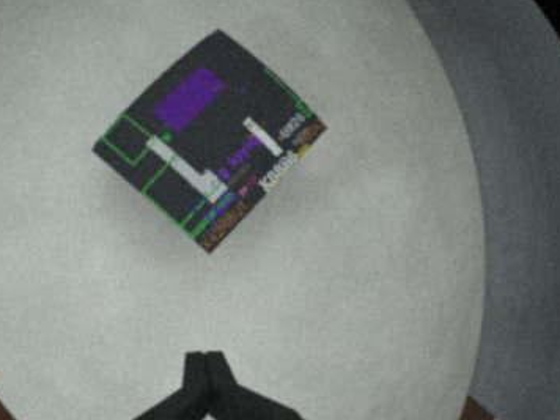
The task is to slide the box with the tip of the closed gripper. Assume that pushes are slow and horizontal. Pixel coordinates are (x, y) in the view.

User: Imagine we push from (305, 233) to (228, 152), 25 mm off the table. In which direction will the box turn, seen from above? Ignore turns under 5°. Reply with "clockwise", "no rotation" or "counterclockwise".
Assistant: no rotation
